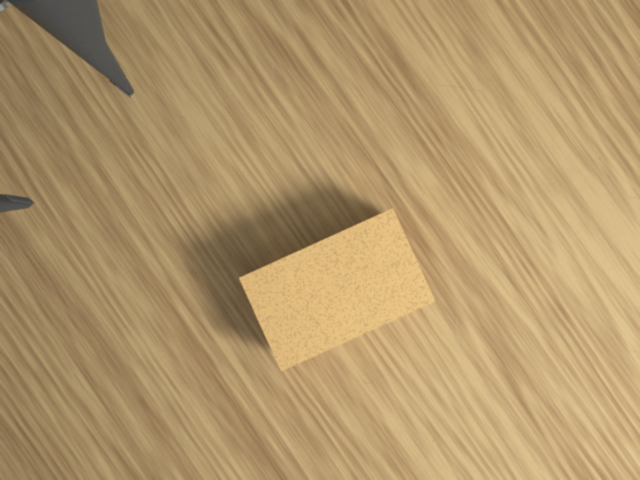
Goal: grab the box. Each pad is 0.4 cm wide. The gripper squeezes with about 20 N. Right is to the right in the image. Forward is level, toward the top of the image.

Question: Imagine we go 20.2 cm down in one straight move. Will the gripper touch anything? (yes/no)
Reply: no
